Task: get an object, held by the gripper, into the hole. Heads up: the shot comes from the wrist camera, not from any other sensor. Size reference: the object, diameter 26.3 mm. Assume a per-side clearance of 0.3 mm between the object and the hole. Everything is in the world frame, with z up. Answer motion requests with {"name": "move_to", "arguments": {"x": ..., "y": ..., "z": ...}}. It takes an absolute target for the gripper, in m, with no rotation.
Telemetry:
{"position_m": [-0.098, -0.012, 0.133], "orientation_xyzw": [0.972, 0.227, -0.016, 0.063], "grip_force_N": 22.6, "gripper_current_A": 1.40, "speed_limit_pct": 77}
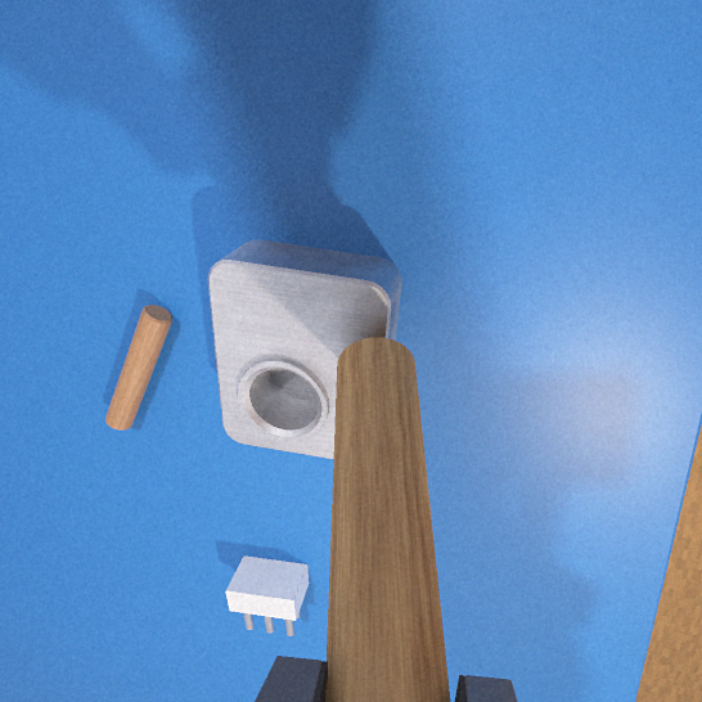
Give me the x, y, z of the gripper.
[-0.098, -0.012, 0.133]
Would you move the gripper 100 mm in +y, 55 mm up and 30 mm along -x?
{"name": "move_to", "arguments": {"x": -0.128, "y": 0.088, "z": 0.188}}
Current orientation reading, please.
[0.972, 0.227, -0.016, 0.063]
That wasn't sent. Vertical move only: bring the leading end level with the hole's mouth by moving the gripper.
{"name": "move_to", "arguments": {"x": -0.098, "y": -0.012, "z": 0.127}}
